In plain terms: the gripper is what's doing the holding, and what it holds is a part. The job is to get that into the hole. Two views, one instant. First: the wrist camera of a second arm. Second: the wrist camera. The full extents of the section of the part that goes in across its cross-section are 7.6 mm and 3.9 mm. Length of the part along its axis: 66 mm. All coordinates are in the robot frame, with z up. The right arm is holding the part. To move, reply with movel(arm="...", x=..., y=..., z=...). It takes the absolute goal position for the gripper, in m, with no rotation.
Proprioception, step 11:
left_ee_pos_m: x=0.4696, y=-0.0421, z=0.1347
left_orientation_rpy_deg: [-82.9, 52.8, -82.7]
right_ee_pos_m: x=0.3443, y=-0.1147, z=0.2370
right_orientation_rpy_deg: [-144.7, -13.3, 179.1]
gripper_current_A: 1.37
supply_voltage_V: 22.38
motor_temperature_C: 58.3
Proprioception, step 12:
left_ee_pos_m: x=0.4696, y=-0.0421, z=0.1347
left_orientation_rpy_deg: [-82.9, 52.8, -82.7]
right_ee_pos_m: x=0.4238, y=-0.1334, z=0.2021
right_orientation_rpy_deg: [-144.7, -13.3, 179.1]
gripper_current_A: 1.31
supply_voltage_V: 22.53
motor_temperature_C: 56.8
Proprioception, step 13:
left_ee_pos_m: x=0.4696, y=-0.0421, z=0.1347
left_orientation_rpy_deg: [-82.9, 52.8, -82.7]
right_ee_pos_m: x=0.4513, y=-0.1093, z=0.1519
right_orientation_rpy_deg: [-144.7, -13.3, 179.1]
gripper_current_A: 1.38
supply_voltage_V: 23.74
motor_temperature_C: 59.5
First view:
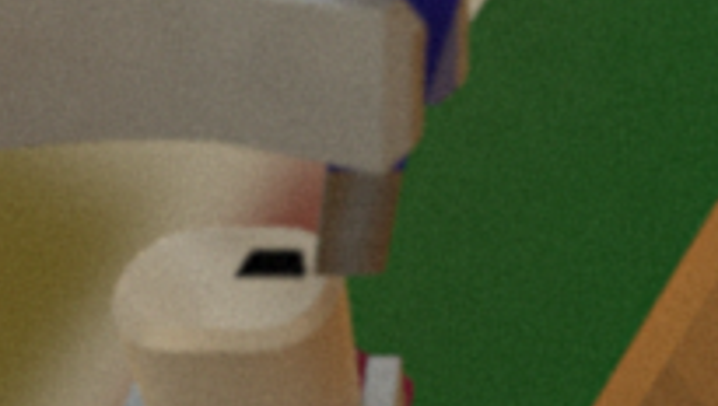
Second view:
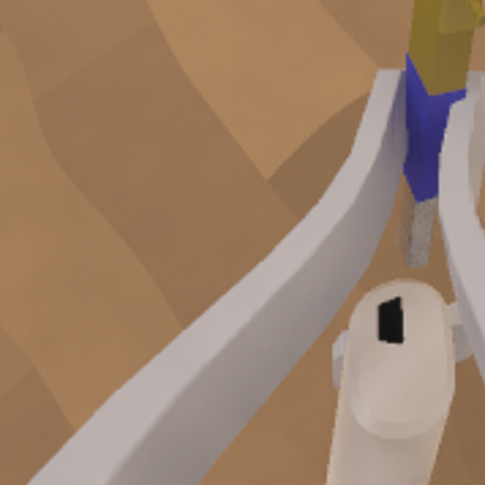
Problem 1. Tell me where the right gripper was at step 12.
x=0.4238, y=-0.1334, z=0.2021
